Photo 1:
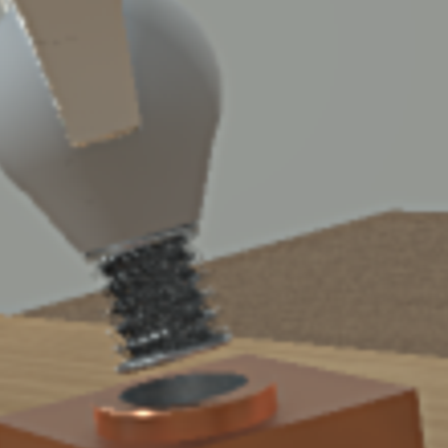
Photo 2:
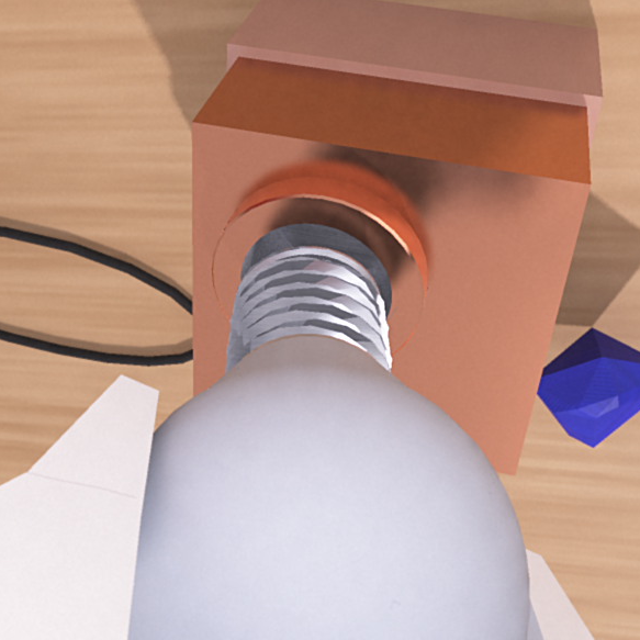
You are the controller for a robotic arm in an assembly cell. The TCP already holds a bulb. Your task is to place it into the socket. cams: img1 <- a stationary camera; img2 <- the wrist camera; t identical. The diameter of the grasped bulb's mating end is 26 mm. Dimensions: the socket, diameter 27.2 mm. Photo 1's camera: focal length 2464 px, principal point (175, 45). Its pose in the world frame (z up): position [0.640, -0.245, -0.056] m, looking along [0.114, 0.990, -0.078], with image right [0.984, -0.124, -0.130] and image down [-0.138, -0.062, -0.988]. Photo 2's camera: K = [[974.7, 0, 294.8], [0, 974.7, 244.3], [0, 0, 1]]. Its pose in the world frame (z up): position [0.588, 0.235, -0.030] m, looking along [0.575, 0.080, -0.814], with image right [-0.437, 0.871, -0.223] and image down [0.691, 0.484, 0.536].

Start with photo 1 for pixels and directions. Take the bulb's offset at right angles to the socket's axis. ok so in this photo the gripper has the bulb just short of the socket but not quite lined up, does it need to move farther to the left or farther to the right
farther to the right
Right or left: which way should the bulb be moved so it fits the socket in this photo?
right
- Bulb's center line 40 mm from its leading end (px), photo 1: (121, 173)
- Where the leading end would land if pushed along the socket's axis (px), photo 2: (315, 285)
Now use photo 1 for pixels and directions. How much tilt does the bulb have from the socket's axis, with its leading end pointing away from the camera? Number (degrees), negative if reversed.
-9
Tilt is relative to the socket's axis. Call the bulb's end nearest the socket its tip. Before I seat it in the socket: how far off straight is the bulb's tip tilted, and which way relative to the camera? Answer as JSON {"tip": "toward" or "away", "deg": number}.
{"tip": "toward", "deg": 9}
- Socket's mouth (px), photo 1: (183, 388)
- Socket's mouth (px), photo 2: (315, 289)
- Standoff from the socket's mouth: 6 mm
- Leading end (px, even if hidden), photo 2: (308, 306)
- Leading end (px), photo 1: (175, 359)
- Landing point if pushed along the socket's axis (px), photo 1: (179, 389)
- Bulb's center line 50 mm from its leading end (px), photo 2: (309, 533)
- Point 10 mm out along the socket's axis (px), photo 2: (302, 323)
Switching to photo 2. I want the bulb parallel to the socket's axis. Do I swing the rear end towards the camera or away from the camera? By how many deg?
Away, 6°
